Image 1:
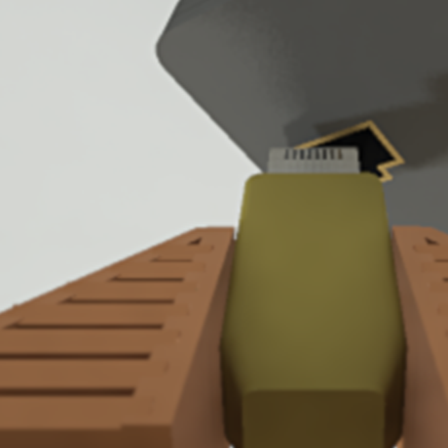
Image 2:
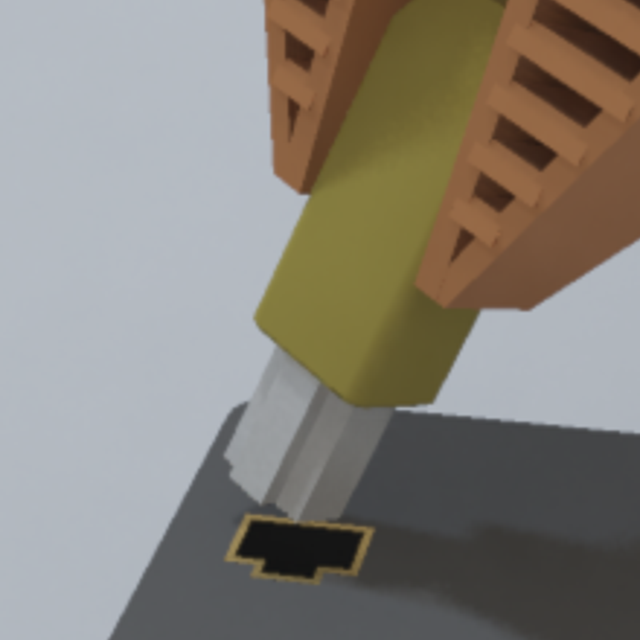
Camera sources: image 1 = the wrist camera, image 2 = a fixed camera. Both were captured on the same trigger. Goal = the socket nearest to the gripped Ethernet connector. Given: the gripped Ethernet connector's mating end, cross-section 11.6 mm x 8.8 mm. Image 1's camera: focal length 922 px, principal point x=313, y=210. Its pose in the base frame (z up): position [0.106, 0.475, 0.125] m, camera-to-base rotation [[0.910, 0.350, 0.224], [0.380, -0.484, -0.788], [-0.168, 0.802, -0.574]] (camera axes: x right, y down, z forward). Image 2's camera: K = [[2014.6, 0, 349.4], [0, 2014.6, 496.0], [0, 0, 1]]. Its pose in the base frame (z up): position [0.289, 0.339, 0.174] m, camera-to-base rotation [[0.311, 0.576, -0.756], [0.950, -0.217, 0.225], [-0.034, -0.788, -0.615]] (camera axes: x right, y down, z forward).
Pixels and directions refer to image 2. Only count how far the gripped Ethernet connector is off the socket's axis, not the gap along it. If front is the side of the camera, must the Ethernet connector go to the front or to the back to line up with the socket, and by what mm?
To the front, 3.5 mm.
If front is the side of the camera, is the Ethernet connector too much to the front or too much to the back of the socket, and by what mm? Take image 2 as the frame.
Too much to the back, 3.5 mm.
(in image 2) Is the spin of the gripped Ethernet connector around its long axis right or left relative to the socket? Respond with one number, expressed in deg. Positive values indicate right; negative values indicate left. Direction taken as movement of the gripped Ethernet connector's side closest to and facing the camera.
-33
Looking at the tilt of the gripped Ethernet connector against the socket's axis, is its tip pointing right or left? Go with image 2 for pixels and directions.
left
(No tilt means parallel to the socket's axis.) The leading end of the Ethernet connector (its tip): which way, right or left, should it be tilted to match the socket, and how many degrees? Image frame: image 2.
Right, 26°
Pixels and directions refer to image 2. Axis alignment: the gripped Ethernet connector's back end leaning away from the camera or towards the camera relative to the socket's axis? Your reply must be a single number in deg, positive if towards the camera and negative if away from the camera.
-6
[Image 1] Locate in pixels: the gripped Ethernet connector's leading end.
x=313, y=170
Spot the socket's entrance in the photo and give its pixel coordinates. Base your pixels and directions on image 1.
x=347, y=155
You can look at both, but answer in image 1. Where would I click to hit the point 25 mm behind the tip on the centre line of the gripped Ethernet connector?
x=313, y=262
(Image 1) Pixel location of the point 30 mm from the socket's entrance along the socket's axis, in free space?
x=297, y=334
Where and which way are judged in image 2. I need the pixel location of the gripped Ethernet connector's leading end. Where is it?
x=280, y=489
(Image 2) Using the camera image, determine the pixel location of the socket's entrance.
x=300, y=544
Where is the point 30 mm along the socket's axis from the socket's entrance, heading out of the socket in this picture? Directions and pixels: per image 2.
x=290, y=278
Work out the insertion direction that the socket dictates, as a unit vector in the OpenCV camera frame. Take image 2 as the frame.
[0.01, 0.84, 0.54]
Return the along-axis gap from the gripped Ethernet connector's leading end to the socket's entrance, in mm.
4.5 mm
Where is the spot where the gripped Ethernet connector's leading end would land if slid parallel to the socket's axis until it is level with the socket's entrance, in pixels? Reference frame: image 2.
x=282, y=526
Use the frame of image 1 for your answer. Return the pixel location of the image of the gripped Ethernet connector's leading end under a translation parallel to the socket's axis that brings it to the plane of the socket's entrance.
x=320, y=146
